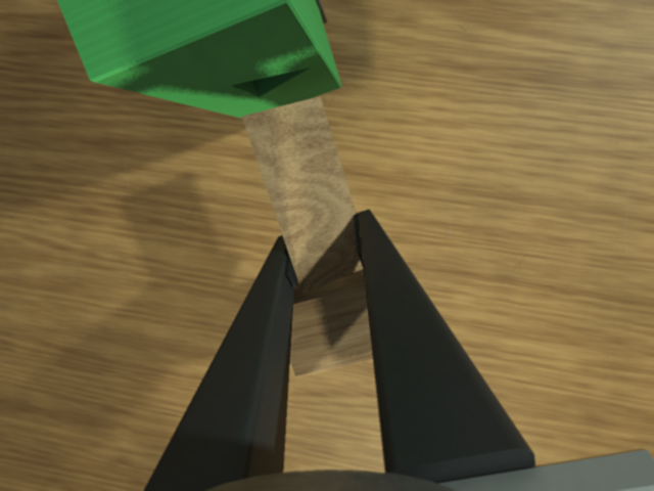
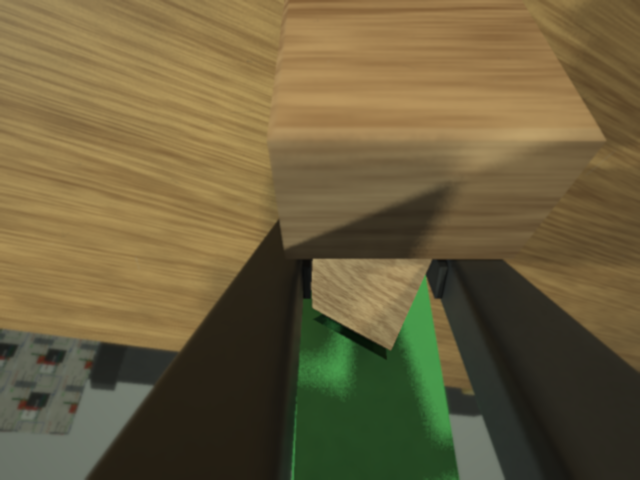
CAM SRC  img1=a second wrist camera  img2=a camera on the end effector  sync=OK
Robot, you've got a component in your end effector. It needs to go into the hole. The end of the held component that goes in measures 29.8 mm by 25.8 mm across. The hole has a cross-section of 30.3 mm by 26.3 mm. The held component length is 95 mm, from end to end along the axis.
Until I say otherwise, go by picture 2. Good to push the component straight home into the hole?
Yes. It's lined up and straight, so slide it straight in.
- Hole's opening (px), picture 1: [267, 84]
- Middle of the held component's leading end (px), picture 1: [276, 112]
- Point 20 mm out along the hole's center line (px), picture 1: [285, 138]
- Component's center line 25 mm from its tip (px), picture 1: [298, 177]
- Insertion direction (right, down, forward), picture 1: [-0.30, -0.94, -0.17]
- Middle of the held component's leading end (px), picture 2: [362, 308]
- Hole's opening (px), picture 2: [359, 319]
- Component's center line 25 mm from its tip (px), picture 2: [369, 273]
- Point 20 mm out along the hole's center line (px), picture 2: [364, 295]
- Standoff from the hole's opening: 10.3 mm
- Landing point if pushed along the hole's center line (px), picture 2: [359, 319]
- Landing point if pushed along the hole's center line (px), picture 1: [267, 84]
